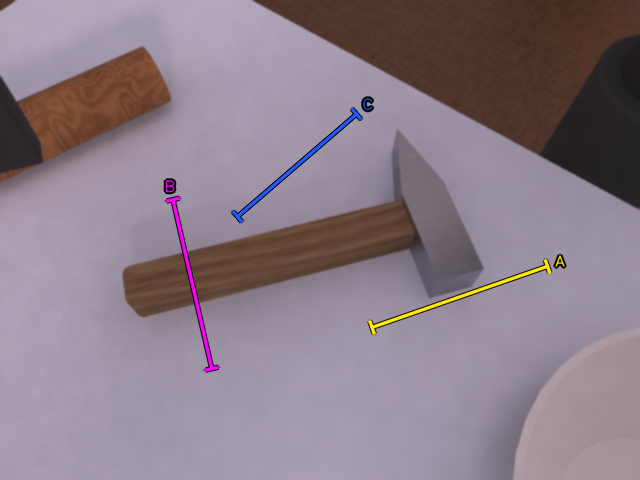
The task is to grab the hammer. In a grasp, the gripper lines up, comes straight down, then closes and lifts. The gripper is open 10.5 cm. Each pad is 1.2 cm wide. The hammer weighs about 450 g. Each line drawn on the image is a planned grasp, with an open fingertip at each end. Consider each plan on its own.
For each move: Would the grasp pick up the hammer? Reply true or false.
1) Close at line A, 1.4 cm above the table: false
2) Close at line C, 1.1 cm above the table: false
